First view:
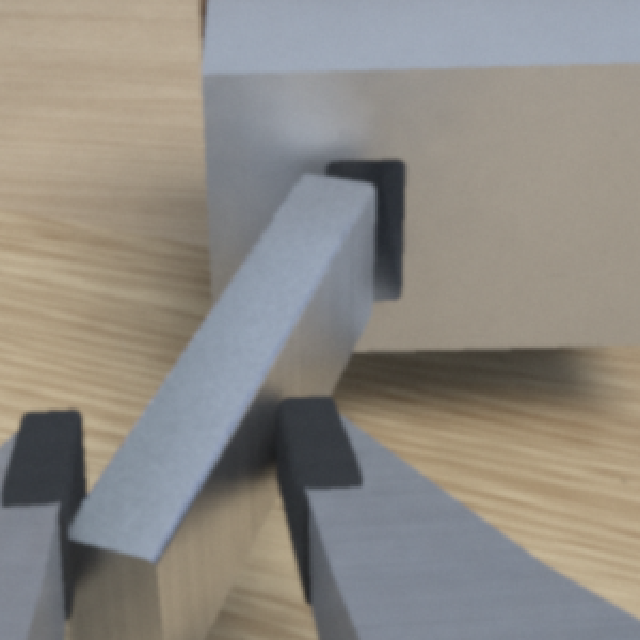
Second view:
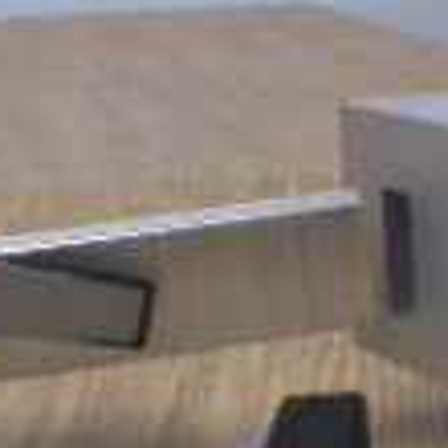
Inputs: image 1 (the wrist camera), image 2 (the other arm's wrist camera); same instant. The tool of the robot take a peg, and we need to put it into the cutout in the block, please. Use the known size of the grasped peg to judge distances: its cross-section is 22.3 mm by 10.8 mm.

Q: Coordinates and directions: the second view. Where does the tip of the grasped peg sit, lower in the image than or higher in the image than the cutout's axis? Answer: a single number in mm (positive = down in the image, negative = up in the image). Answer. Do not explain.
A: -0.7
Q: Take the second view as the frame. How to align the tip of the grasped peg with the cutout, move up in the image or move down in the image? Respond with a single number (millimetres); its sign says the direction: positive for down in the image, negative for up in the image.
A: +0.7
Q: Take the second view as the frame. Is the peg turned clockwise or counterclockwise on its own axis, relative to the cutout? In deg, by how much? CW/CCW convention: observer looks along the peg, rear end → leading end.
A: clockwise, 1°
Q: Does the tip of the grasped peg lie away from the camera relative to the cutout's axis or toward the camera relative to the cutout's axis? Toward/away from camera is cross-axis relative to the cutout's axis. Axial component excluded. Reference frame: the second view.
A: away
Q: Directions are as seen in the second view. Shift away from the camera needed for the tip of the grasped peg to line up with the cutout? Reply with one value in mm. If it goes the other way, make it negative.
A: -4.1
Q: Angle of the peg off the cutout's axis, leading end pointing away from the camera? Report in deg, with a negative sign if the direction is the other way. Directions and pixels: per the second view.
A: -21
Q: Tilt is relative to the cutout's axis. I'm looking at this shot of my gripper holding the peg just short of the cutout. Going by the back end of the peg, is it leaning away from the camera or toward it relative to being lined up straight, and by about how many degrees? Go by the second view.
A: Away from the camera, 21°
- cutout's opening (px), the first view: [364, 232]
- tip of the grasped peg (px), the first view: [337, 247]
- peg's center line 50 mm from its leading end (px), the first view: [203, 474]
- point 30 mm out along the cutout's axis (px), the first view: [381, 343]
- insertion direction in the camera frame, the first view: [0.01, -0.51, 0.86]
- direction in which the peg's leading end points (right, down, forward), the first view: [0.35, -0.56, 0.75]
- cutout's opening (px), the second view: [398, 255]
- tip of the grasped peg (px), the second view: [367, 255]
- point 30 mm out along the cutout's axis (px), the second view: [231, 278]
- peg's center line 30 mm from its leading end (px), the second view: [191, 281]
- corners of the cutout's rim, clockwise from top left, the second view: [381, 186], [409, 193], [416, 325], [388, 314]
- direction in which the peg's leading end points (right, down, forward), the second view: [0.97, -0.15, 0.18]
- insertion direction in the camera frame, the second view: [0.84, -0.13, 0.52]
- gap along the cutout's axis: 4.0 mm
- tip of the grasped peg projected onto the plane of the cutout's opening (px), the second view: [388, 252]
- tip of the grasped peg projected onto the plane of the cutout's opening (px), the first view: [335, 234]
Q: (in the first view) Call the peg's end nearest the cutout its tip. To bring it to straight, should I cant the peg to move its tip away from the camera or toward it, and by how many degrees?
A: Tip away from the camera, 2°
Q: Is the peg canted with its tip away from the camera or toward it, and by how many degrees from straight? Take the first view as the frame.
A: Tip toward the camera, 2°
